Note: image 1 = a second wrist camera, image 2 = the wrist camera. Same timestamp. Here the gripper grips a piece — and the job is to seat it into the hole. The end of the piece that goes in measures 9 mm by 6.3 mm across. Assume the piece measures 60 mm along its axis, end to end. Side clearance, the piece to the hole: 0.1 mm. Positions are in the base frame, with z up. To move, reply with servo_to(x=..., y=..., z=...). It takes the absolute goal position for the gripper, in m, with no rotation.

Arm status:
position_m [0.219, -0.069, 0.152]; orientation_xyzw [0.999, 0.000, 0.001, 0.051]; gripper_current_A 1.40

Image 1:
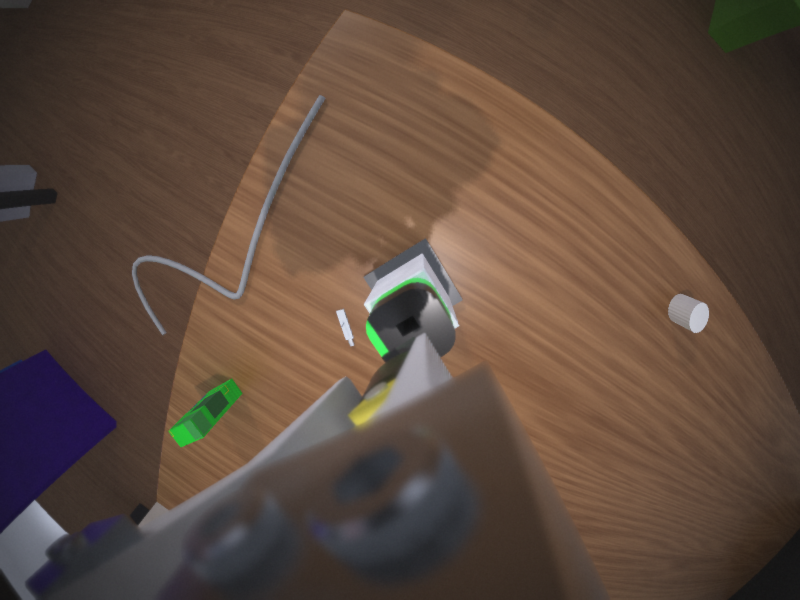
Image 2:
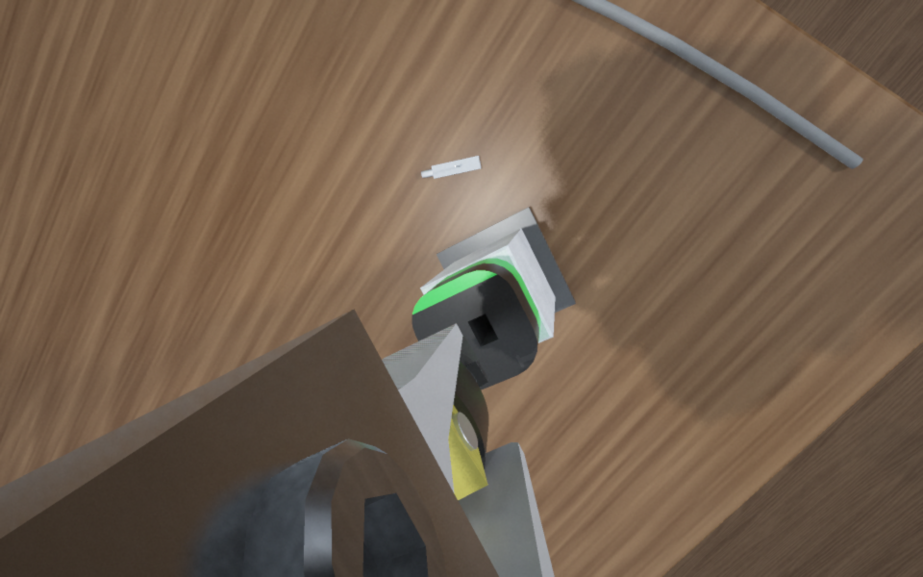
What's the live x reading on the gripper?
0.219

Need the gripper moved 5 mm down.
servo_to(x=0.219, y=-0.069, z=0.147)
